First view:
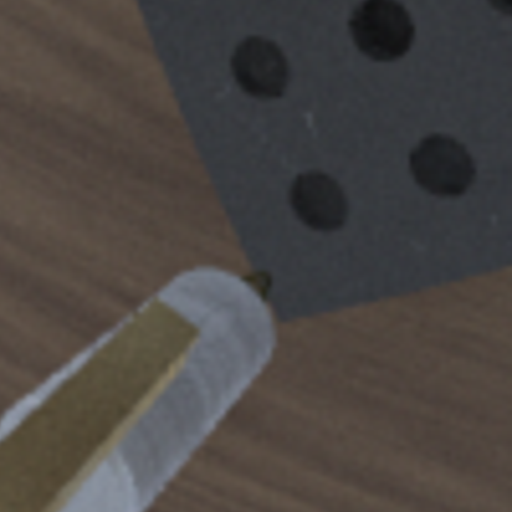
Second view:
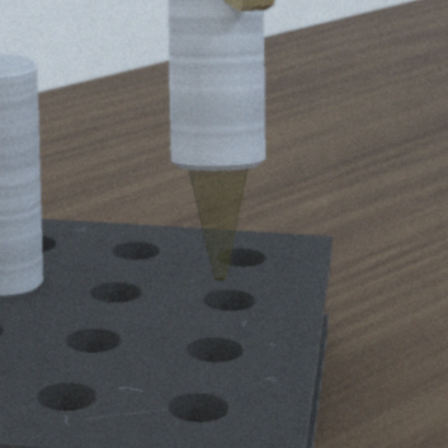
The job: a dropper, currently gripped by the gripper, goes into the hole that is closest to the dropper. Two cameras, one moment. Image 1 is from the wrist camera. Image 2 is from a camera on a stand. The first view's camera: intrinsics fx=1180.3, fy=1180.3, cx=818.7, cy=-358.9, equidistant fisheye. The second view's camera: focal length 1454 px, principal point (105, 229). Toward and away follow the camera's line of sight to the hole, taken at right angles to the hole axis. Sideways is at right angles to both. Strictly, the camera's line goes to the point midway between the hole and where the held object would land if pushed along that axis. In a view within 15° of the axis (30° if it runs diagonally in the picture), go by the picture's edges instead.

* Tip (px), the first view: (265, 277)
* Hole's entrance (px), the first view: (319, 201)
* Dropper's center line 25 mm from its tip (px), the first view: (206, 335)
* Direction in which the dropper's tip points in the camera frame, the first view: [-0.14, 0.20, 0.97]
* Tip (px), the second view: (219, 279)
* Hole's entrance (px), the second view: (198, 407)
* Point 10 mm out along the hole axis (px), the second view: (199, 356)
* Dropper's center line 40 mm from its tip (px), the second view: (216, 41)
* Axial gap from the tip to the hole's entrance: 0.0245 m
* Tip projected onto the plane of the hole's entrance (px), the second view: (217, 408)
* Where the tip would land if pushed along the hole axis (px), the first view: (329, 219)
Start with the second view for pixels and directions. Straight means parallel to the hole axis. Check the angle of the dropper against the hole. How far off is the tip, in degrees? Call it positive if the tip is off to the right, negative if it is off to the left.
+2°
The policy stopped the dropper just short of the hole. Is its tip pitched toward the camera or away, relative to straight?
Its tip is pitched toward the camera.
